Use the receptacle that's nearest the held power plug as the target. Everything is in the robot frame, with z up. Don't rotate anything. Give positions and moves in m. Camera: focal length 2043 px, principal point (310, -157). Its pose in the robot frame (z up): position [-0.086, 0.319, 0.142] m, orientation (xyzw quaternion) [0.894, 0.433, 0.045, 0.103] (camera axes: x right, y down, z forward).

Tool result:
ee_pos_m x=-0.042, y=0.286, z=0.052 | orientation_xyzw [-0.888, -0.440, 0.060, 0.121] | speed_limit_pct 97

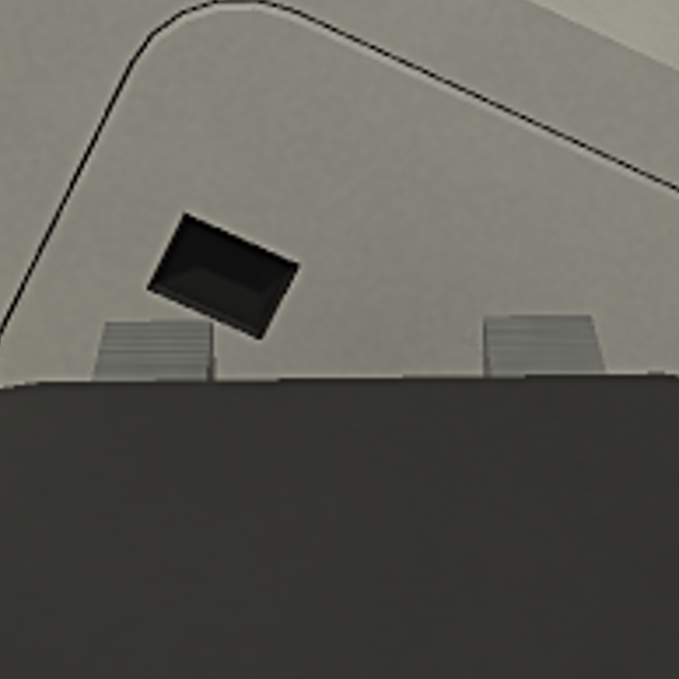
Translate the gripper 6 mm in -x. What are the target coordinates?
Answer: x=-0.048, y=0.286, z=0.052
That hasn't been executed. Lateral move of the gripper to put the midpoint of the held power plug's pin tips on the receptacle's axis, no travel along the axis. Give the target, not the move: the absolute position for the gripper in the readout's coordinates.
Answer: x=-0.037, y=0.285, z=0.052
